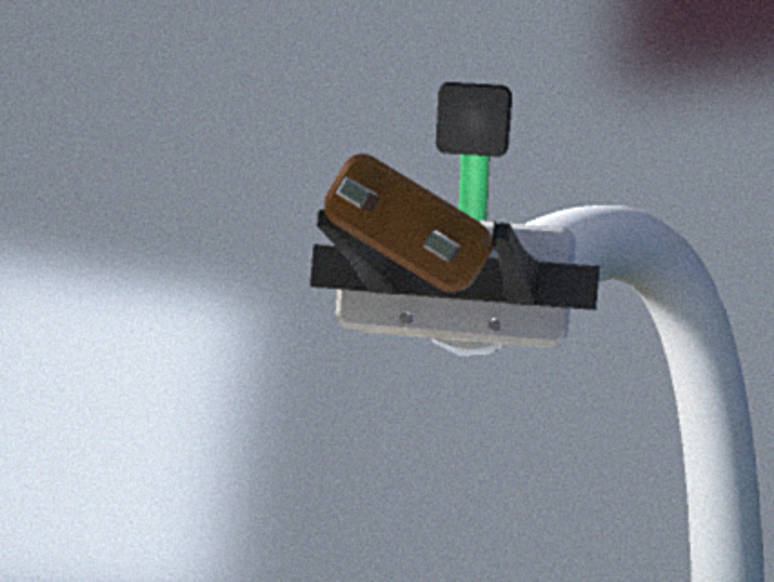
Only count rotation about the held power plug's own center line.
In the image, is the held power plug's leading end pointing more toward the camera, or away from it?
toward
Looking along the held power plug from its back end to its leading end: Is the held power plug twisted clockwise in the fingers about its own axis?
no
